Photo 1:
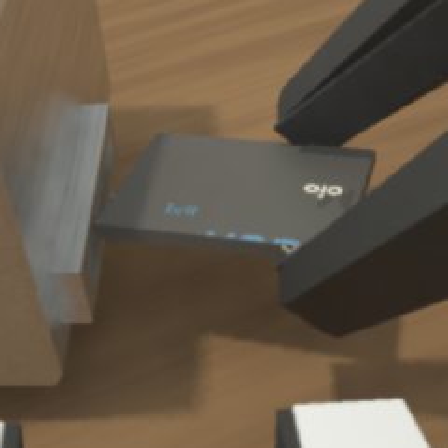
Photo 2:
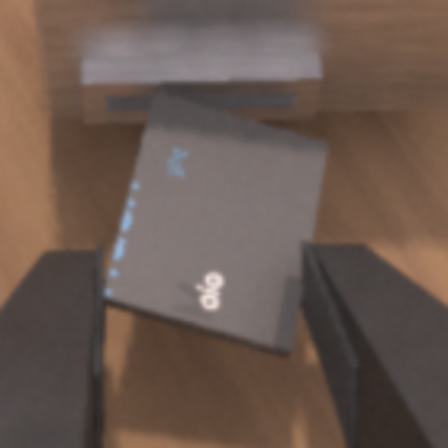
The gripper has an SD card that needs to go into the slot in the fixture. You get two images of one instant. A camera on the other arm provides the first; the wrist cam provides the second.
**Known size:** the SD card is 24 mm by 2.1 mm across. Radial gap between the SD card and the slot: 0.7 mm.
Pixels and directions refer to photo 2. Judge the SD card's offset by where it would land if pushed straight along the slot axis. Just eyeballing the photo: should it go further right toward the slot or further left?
It should go further left.
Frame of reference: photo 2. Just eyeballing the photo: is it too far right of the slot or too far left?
It's too far right.
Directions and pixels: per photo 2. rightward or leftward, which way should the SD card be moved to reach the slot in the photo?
leftward
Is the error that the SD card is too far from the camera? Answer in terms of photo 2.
Yes
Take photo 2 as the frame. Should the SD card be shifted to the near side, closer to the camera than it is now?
Yes
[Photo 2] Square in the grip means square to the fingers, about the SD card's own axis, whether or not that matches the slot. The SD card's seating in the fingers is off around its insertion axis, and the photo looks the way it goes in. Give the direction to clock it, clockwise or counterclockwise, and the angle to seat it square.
counterclockwise, 12°
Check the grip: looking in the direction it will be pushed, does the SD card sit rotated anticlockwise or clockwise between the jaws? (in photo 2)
It sits rotated clockwise between the jaws.
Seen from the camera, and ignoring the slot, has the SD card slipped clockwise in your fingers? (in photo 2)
Yes
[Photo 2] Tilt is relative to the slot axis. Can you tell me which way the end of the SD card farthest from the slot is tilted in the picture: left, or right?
Left
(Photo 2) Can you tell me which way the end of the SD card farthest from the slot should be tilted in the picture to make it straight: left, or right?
Right
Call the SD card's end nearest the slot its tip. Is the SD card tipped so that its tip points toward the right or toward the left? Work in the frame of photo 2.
Its tip points toward the right.
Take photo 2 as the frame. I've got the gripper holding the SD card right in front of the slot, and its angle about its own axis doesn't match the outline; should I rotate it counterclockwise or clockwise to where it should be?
Rotate it 12° counterclockwise.
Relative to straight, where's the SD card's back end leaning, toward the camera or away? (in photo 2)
It's leaning toward the camera.
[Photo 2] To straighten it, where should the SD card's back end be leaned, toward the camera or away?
It should be leaned away from the camera.
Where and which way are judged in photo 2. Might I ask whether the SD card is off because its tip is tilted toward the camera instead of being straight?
No
